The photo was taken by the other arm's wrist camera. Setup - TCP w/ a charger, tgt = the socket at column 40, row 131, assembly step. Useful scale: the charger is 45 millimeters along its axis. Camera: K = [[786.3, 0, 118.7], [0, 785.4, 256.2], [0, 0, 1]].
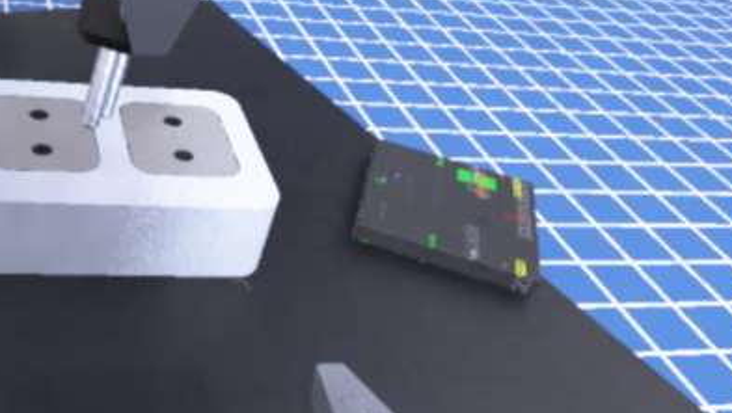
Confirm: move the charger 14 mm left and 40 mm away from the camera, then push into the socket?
Not yet. Tilt the charger's upper end 9.8° left and 20.5° toward the camera, pivoting on its tip. Roll it 20.3° counterclockwise, as seen from its upper end. Then make that move, and guide it straight in.

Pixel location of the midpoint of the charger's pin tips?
(95, 121)

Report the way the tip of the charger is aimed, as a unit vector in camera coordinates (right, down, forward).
[-0.29, 0.90, 0.32]

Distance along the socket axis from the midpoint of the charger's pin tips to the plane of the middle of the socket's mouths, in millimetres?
29 mm

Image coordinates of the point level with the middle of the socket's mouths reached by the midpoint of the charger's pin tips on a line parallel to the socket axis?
(83, 220)

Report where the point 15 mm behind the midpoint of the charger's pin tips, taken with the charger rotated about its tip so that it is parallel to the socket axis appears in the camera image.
(103, 61)
